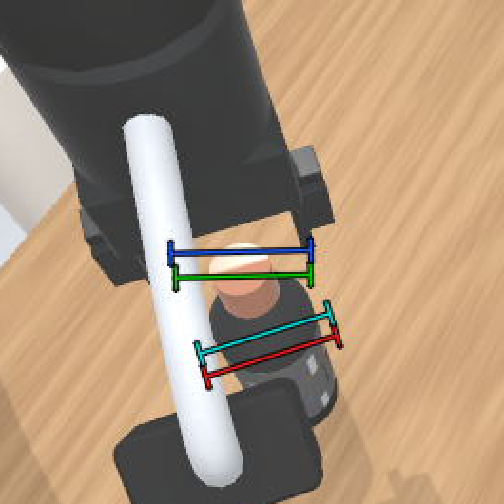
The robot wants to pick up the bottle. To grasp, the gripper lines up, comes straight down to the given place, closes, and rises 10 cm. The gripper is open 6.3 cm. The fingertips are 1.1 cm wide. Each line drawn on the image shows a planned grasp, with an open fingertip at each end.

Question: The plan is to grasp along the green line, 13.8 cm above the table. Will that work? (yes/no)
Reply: yes
